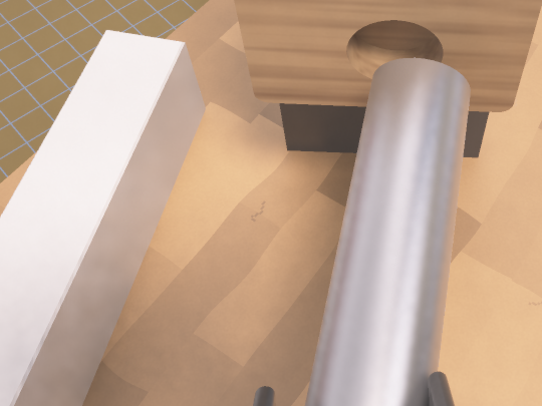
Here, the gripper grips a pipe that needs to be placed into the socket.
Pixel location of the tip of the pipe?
[421, 87]
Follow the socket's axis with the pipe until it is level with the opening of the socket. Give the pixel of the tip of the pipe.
[421, 53]
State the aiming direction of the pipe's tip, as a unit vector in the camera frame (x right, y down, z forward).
[0.13, -0.84, 0.52]
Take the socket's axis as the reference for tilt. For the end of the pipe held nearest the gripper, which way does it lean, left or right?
left
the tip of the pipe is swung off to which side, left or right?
right
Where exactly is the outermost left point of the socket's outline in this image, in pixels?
[346, 52]
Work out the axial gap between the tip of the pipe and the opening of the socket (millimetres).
9 mm
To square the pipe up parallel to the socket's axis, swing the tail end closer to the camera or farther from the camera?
Closer
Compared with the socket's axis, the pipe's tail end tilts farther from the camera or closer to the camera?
Farther
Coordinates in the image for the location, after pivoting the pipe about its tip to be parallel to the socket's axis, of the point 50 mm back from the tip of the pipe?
[419, 321]
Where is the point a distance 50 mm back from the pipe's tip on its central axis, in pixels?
[382, 325]
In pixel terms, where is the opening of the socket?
[394, 53]
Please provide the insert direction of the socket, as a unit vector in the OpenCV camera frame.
[0.01, -0.81, 0.59]
